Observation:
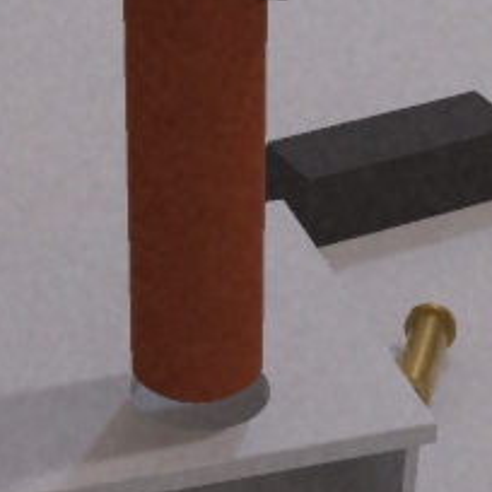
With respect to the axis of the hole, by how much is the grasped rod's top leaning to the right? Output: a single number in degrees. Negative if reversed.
-1.8

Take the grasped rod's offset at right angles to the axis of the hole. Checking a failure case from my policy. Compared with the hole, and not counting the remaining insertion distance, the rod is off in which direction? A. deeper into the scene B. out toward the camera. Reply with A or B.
B
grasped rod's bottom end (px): [197, 371]
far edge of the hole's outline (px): [201, 349]
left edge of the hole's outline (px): [130, 386]
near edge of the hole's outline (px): [199, 430]
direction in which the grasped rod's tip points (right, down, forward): [-0.01, 0.84, 0.55]
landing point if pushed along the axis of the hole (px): [196, 400]
